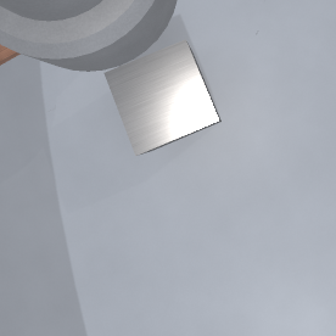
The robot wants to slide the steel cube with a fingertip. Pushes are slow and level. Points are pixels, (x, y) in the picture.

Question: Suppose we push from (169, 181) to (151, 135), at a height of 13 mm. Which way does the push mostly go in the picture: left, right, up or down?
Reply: up

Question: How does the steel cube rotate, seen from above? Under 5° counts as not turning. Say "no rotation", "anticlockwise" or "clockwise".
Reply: clockwise
